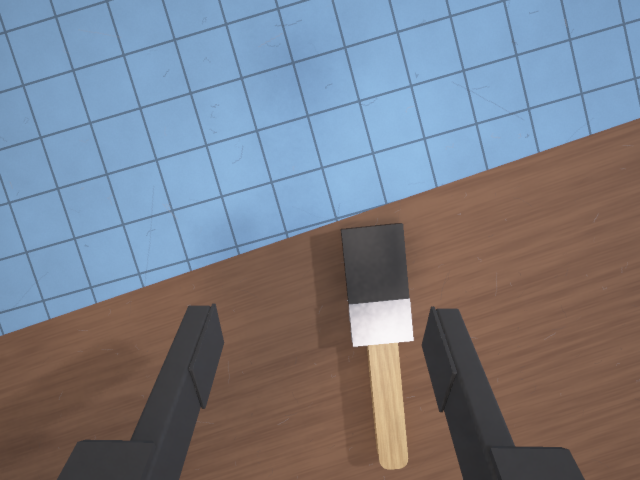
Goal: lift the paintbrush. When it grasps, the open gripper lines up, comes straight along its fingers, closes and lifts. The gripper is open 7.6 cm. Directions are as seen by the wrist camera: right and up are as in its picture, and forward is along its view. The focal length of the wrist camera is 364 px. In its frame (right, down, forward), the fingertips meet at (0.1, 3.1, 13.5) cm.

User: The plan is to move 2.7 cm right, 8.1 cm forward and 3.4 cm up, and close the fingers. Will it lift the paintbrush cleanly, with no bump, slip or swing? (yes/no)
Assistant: yes

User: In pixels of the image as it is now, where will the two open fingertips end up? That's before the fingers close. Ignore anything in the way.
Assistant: (302, 235) and (431, 236)

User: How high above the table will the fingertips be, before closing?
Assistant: 1.2 cm

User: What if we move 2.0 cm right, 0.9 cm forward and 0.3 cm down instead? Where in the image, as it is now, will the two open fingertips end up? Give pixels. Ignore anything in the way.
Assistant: (276, 327) and (469, 329)

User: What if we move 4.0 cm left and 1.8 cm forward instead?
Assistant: (137, 313) and (317, 315)

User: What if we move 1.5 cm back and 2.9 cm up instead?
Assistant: (207, 245) and (439, 248)

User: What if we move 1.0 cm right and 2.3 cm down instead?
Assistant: (247, 386) and (453, 389)
